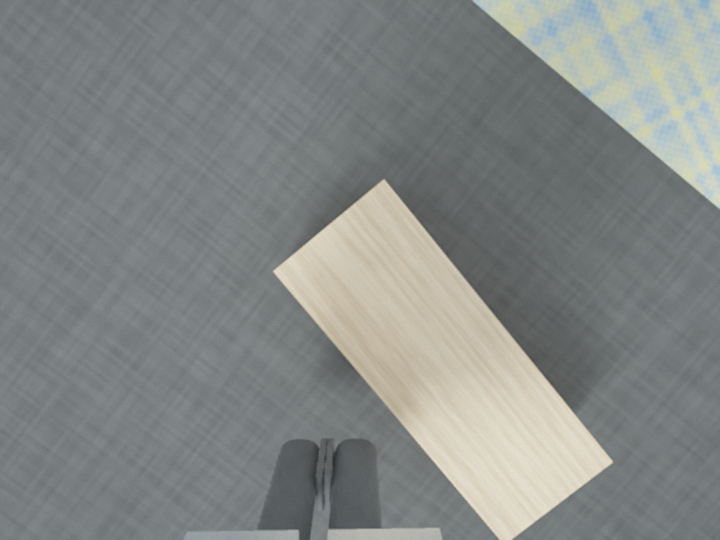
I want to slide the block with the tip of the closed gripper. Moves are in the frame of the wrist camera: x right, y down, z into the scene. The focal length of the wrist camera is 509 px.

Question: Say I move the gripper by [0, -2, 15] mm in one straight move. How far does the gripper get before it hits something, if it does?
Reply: All the way

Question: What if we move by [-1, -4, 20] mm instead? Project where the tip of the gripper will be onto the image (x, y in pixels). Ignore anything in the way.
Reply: [329, 419]

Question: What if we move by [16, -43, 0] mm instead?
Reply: [381, 309]

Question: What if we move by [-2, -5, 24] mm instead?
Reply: [326, 412]
